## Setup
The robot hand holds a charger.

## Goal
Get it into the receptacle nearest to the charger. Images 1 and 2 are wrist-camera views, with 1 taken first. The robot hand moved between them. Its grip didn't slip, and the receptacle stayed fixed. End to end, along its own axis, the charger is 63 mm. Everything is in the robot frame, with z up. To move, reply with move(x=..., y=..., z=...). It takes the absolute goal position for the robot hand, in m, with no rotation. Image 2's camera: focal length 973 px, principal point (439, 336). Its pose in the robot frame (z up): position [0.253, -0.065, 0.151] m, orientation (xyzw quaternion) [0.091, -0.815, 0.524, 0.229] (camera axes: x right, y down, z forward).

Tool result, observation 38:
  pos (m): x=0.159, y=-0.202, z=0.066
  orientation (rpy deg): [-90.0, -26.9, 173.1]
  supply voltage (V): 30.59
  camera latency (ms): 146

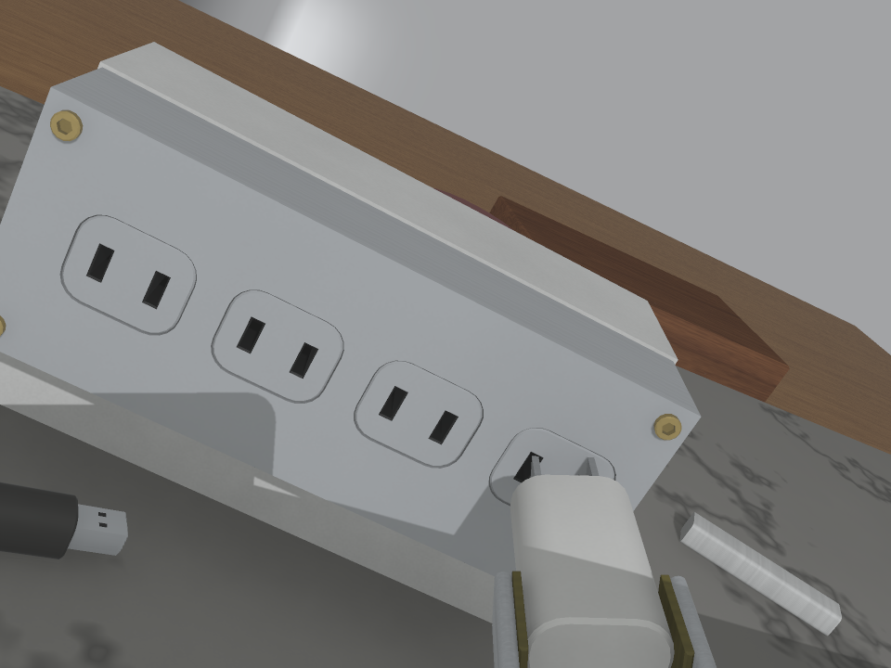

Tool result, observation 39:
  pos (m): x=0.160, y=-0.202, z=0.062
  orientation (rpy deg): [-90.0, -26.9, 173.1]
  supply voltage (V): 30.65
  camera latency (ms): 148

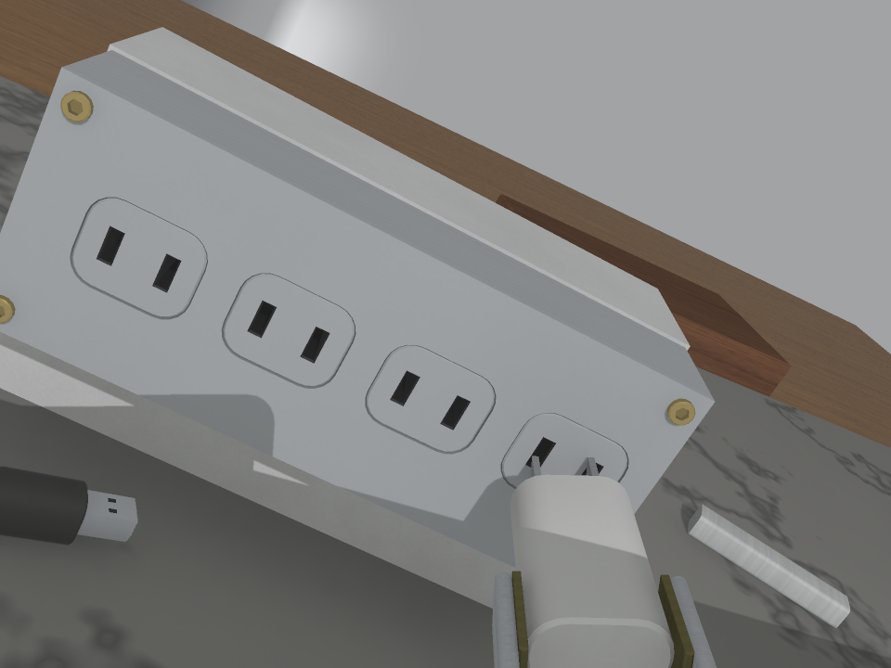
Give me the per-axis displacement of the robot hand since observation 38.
x=0.001, y=0.000, z=-0.004

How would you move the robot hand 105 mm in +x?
move(x=0.265, y=-0.202, z=0.062)
